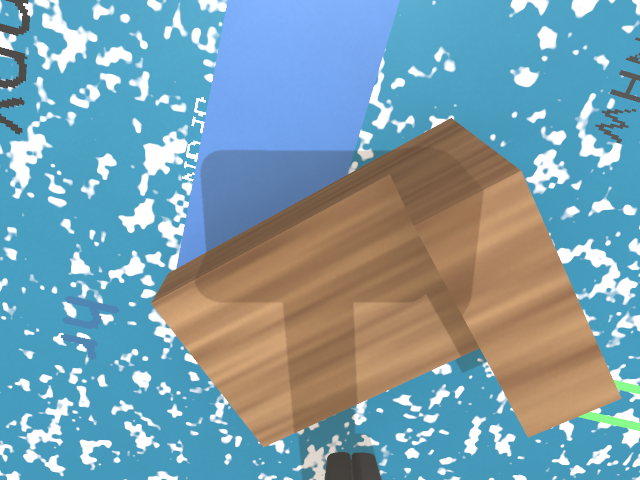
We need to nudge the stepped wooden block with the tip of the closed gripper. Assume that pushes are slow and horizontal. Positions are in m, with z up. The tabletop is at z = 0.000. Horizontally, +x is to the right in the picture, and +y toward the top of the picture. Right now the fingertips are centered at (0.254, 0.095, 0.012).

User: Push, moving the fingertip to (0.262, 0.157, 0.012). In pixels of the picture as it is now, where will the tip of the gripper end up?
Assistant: (393, 240)

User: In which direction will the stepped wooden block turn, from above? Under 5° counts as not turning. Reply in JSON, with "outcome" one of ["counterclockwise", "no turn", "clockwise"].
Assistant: {"outcome": "clockwise"}
